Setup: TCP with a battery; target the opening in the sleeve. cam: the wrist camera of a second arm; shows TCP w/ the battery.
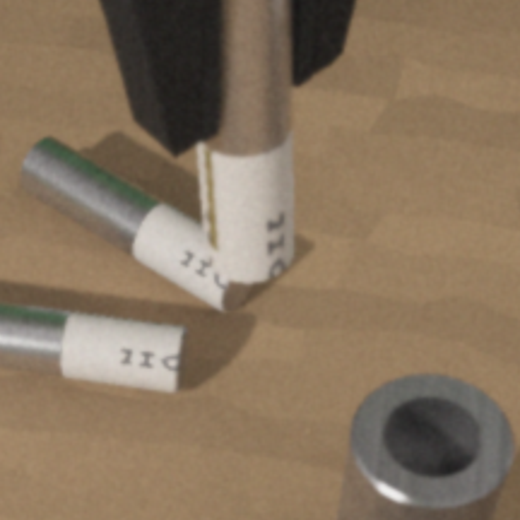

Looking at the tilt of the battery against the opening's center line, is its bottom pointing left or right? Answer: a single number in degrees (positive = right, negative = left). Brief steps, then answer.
Bottom at (250, 253)
30 mm back along its center line: (239, 34)
If it were straight, that would be at (258, 48)
The difference has a component of 21.5 px left
At about 9.76 px/mm, that's 21.5 / 9.76 = 2.2 mm
Its top leans asin(2.2 / 30) = 4° that way, so its bottom points right
Final answer: 4
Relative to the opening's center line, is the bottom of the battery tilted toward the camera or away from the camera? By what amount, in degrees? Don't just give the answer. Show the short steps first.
Bottom at (250, 253)
30 mm back along its center line: (239, 34)
If it were straight, that would be at (258, 48)
The difference has a component of 13.4 px away from the camera
At about 6.82 px/mm, that's 13.4 / 6.82 = 2.0 mm
Its top leans asin(2.0 / 30) = 4° that way, so its bottom points toward the camera
Final answer: Toward, 4°
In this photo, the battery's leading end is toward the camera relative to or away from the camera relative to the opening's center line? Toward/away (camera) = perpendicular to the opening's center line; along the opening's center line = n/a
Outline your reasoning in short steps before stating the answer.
Bottom at (250, 253), opening at (432, 436)
Gap along the axis ≈ 8.5 mm
Pushed straight in, it lands at (248, 300)
Its miss has a component of 114.1 px away from the camera
Scale that way ≈ 6.57 px/mm
Offset = 114.1 / 6.57 = 17.4 mm
Final answer: Away
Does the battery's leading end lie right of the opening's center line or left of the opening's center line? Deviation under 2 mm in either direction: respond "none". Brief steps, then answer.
Bottom at (250, 253), opening at (432, 436)
Gap along the axis ≈ 8.5 mm
Pushed straight in, it lands at (248, 300)
Its miss has a component of 200.4 px left
Scale that way ≈ 8.31 px/mm
Offset = 200.4 / 8.31 = 24.1 mm
Final answer: Left
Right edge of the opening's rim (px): (482, 442)
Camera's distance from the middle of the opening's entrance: 17.8 cm
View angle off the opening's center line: 36°
